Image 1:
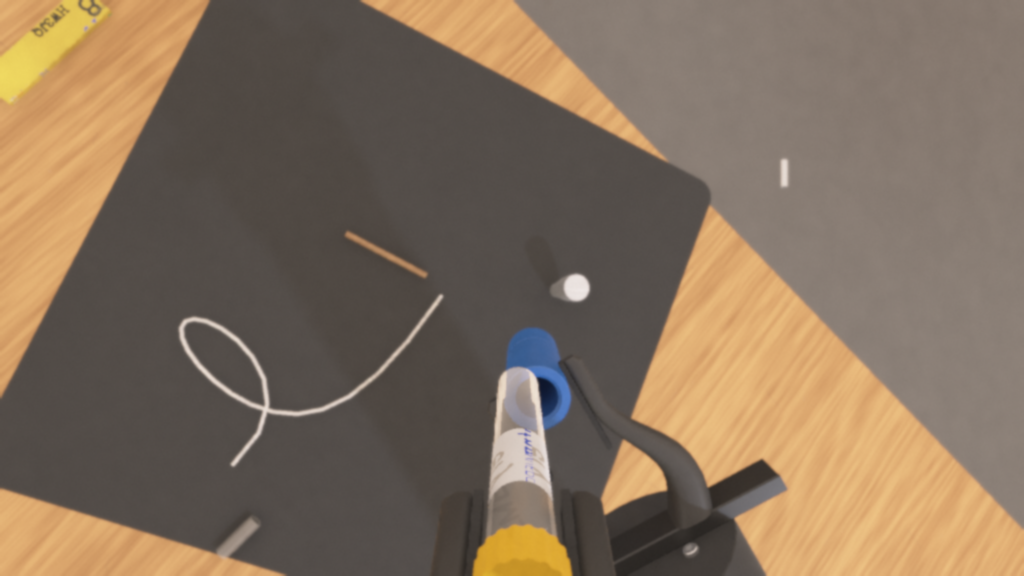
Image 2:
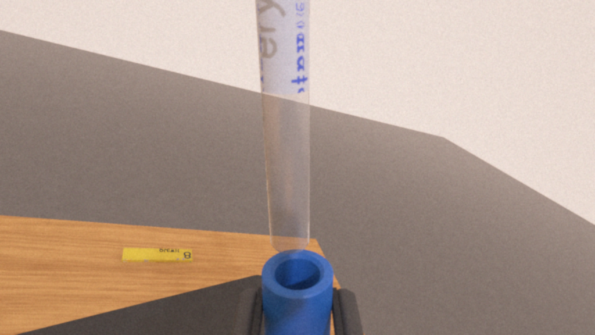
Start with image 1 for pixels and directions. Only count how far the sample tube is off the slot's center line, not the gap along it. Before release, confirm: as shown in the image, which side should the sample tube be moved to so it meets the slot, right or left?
Right
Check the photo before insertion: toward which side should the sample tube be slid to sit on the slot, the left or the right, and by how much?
The right, 5 mm
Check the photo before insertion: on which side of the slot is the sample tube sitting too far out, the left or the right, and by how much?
The left, 5 mm
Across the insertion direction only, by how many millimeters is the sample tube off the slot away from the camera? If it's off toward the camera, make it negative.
-6 mm
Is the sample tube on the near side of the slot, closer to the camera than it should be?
Yes
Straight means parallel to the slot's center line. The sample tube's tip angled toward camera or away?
toward
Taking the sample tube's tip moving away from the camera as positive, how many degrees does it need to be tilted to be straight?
3°
